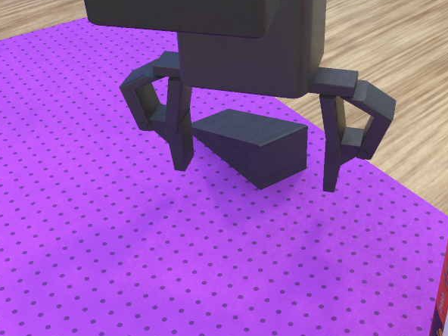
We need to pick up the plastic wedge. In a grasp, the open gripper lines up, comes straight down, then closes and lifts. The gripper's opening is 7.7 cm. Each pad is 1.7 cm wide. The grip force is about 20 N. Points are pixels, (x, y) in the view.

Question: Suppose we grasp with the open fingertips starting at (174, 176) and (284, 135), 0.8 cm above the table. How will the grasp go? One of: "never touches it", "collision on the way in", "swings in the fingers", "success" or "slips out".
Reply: success
